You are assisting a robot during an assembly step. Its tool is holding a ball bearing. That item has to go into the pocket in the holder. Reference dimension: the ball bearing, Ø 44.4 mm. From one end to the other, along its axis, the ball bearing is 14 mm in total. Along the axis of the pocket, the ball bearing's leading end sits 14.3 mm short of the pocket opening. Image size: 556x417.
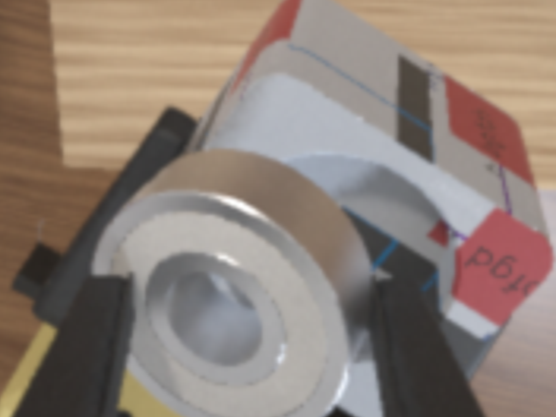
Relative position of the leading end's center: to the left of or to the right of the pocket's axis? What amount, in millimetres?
15 mm left

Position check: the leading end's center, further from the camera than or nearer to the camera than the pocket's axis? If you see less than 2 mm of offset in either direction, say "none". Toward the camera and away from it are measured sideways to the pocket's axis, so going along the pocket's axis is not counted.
Nearer

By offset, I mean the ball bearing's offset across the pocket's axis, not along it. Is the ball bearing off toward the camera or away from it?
toward

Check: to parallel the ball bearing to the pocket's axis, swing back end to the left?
No

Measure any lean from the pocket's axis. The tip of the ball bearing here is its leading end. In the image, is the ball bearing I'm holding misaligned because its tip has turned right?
Yes
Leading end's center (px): x=248, y=266
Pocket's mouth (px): x=334, y=262
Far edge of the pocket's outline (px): x=314, y=355
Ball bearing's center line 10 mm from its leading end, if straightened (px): x=238, y=306
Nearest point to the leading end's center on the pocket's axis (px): x=327, y=314
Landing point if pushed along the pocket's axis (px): x=261, y=218
